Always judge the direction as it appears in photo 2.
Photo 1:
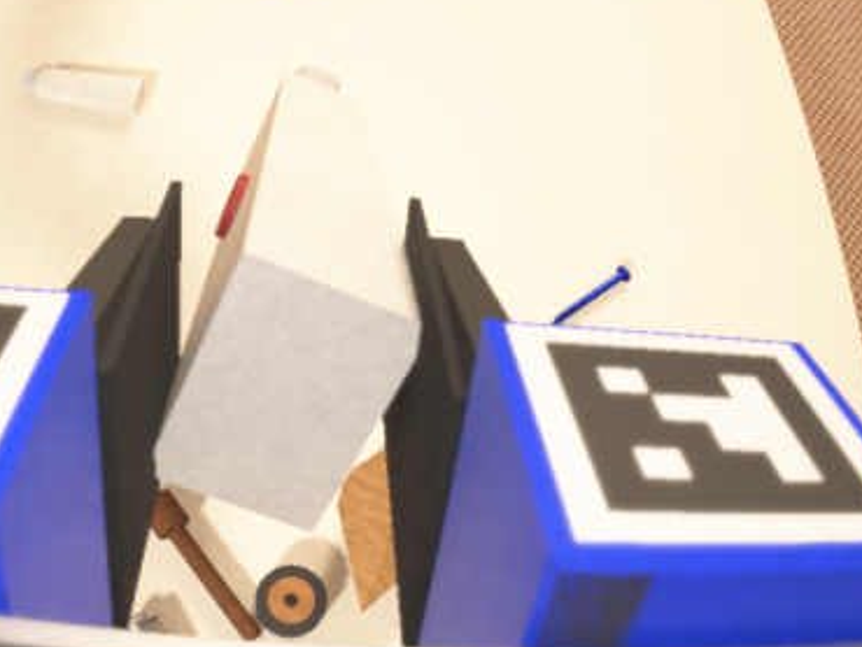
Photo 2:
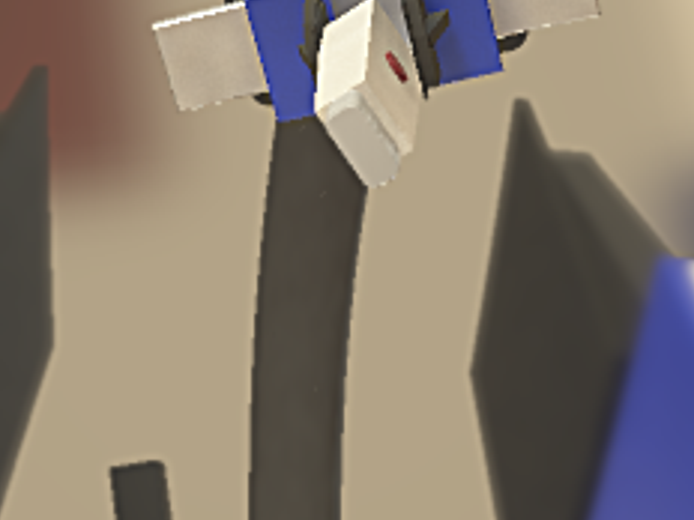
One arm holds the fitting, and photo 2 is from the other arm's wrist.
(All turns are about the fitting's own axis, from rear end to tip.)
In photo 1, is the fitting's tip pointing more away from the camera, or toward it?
Away
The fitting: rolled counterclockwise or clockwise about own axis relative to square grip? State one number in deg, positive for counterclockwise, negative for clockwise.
19.9
